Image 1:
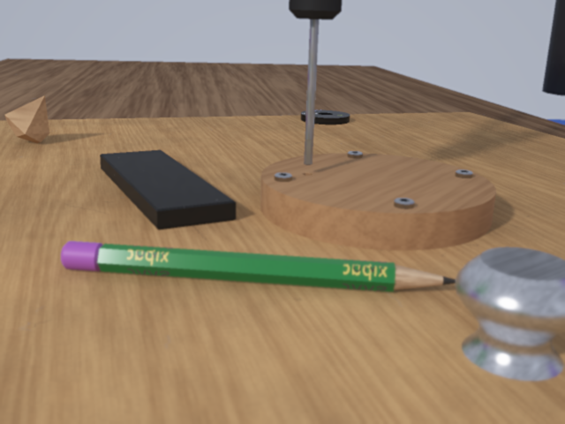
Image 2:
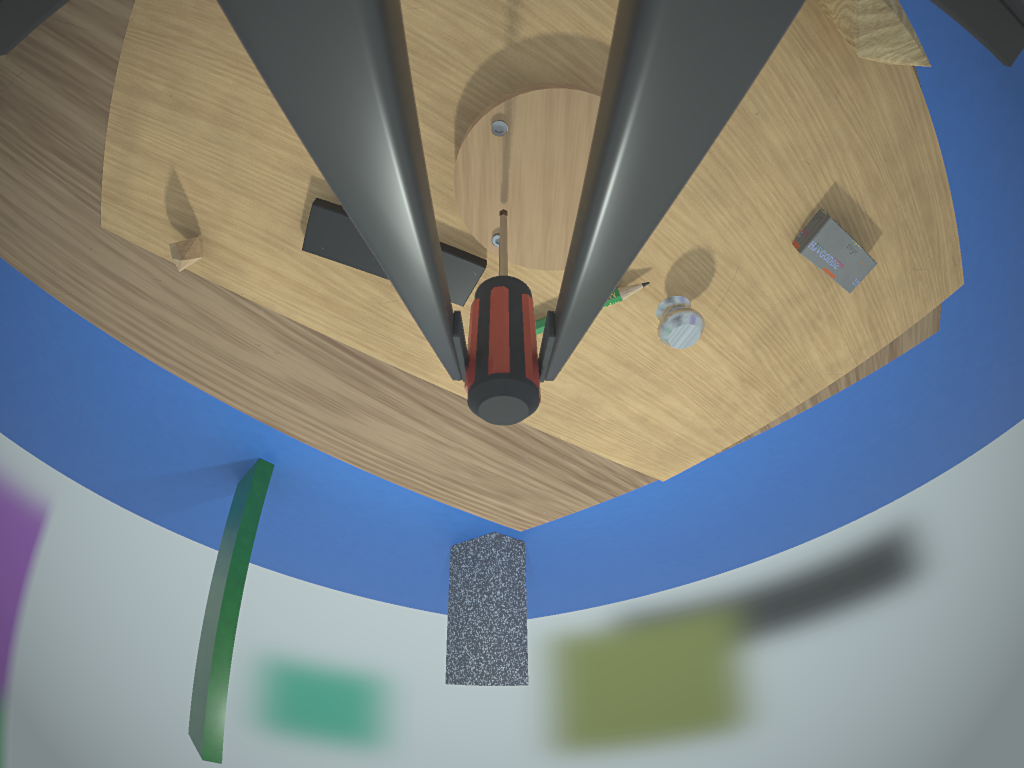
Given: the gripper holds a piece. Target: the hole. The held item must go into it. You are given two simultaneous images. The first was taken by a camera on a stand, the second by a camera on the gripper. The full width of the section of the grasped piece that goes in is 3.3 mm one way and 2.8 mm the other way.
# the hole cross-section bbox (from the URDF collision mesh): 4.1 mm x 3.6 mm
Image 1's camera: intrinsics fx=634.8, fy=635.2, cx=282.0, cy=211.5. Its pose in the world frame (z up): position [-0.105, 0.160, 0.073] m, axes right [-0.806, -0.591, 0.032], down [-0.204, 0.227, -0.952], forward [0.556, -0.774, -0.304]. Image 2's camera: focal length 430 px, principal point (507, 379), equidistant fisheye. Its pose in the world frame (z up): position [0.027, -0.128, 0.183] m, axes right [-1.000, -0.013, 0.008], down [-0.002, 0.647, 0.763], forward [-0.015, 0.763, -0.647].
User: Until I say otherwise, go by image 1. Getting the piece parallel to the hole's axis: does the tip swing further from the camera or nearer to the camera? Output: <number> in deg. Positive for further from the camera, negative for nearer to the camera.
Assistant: 0
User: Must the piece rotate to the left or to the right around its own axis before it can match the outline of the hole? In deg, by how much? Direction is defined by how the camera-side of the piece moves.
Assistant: Hard to tell from this view: probably between 10° left and 24° right. I'd look again from closer, or from another side.
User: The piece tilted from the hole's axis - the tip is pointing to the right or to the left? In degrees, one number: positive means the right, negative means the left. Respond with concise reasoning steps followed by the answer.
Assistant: Tip at (308, 164)
50 mm back along its center line: (314, 29)
If it were straight, that would be at (314, 29)
The difference has a component of 0.0 px to the right
At about 2.78 px/mm, that's 0.0 / 2.78 = 0.0 mm
Its tail end leans asin(0.0 / 50) = 0° that way
=> 0
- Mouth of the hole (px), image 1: (307, 174)
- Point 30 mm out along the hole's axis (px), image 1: (311, 95)
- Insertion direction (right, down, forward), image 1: [-0.03, 0.95, 0.30]
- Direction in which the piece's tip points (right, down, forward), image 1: [-0.03, 0.95, 0.30]
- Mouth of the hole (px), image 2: (503, 213)
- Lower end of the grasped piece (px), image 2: (503, 217)
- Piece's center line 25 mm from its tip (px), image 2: (503, 247)
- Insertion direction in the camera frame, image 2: [-0.01, -0.76, 0.65]
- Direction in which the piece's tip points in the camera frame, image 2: [-0.01, -0.76, 0.65]
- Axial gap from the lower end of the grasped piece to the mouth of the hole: 3.8 mm
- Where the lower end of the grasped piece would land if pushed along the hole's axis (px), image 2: (503, 213)
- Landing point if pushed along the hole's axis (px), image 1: (307, 174)
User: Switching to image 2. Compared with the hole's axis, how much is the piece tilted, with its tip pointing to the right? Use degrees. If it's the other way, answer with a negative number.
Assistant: 0
